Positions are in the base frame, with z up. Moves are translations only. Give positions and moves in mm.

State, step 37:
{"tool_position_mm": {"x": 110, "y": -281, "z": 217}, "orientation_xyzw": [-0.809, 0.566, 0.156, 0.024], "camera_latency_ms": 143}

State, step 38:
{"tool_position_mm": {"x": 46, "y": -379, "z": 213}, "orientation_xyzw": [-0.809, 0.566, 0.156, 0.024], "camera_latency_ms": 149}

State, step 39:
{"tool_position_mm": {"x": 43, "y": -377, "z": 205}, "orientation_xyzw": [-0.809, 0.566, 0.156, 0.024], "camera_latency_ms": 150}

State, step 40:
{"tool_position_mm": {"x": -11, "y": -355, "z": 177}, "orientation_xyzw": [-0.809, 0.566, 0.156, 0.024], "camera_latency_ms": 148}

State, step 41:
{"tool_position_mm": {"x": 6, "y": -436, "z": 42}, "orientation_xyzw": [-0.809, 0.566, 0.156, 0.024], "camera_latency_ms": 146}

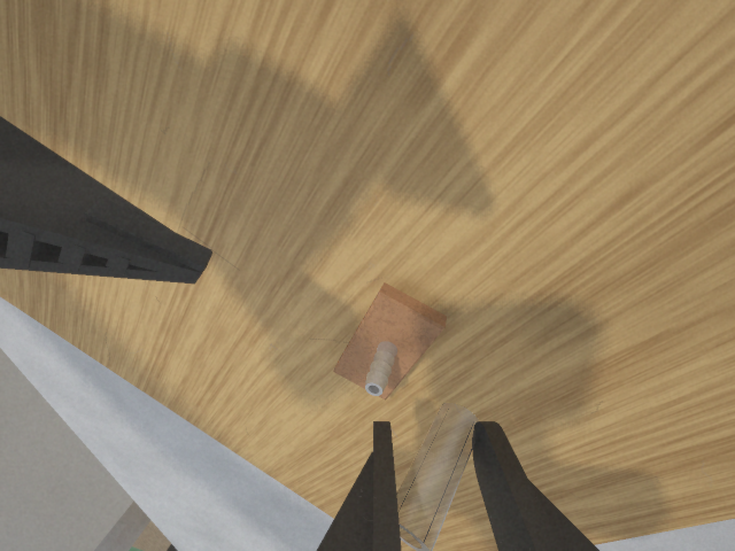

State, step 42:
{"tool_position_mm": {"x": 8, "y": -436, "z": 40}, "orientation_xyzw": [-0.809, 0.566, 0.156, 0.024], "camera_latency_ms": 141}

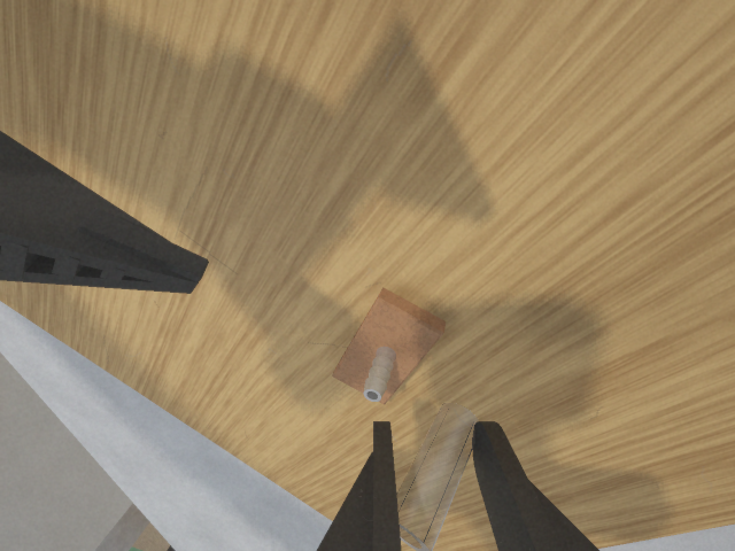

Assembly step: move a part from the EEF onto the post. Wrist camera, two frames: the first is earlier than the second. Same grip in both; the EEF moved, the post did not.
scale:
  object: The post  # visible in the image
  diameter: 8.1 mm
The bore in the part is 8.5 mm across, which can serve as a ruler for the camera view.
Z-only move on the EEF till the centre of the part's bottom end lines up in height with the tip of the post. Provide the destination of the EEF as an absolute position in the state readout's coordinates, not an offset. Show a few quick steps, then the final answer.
Now at {"x": 8, "y": -436, "z": 40}
Move by {"x": 0, "y": 0, "z": -2}
x: 8 + 0 = 8
y: -436 + 0 = -436
z: 40 - 2 = 38
Answer: {"x": 8, "y": -436, "z": 38}
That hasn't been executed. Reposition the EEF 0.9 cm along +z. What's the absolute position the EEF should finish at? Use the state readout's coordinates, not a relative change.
{"x": 8, "y": -436, "z": 49}
